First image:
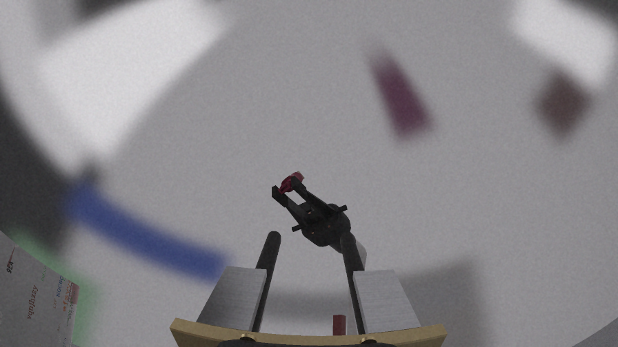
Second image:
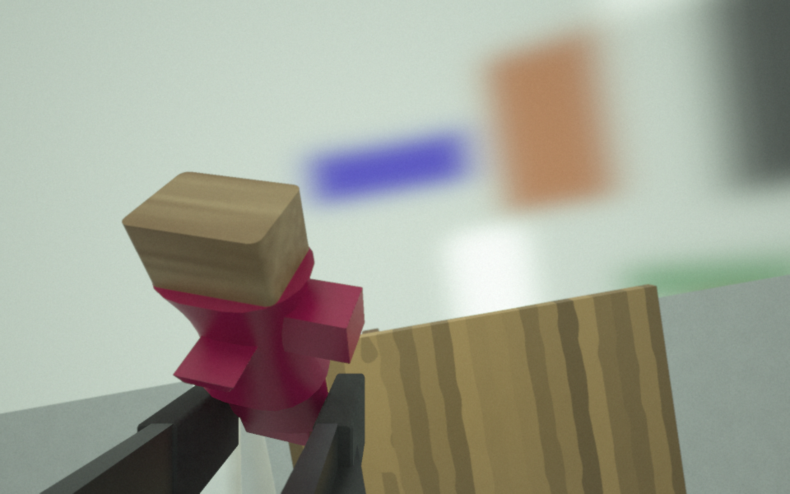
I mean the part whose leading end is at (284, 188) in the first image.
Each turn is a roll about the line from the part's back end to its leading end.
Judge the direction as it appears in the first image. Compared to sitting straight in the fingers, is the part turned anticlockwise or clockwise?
anticlockwise

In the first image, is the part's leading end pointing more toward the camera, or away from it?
toward
